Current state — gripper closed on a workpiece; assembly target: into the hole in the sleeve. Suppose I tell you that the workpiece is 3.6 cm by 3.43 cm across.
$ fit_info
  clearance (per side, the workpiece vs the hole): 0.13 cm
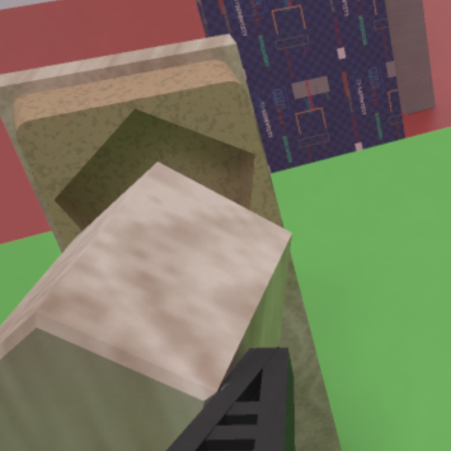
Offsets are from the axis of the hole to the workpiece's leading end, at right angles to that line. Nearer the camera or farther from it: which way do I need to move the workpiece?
Farther from it.
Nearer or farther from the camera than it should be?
nearer
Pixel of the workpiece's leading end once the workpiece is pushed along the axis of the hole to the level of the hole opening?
(157, 168)
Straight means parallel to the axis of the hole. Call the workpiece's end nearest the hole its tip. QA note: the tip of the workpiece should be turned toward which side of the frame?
Left
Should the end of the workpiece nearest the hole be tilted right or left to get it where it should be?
left
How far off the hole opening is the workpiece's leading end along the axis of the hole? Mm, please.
41.7 mm
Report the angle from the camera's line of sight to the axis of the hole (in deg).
25°
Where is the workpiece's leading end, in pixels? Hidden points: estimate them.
(195, 262)
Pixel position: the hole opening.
(167, 204)
